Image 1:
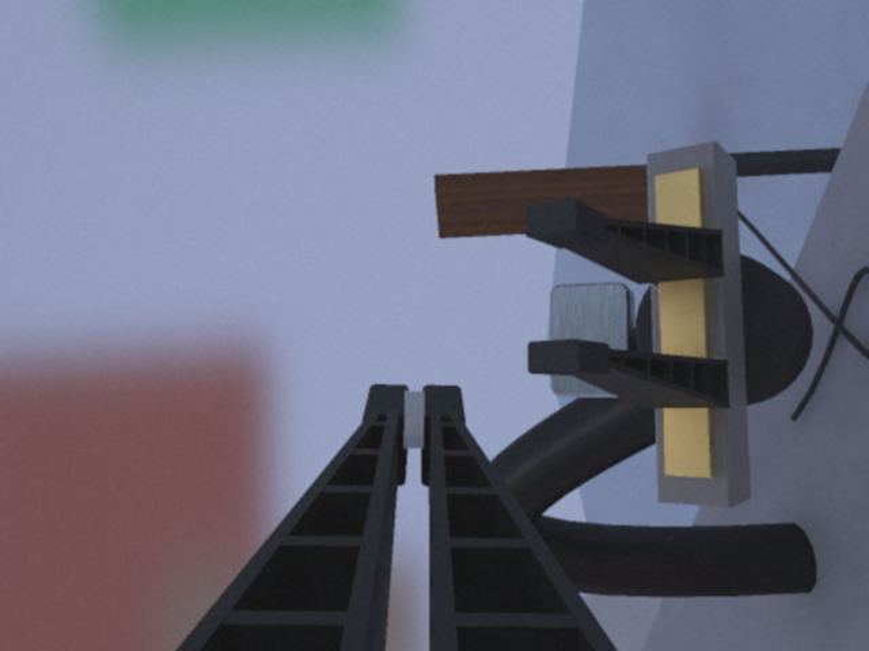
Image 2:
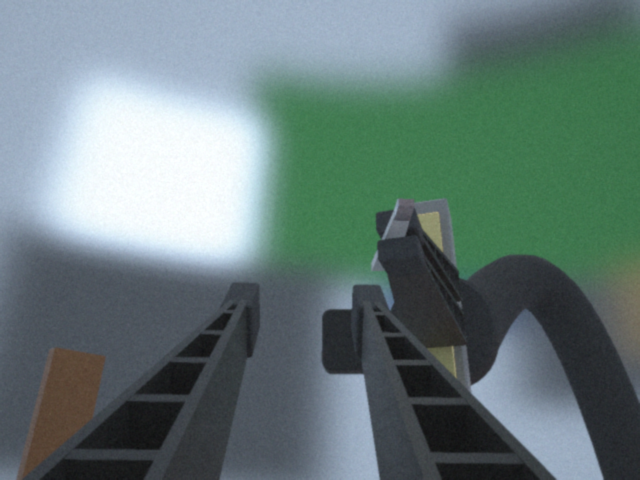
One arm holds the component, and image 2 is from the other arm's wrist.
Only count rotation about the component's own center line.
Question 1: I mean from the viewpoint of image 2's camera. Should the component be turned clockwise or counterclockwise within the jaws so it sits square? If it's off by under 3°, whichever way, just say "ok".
ok
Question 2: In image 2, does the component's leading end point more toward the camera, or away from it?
toward
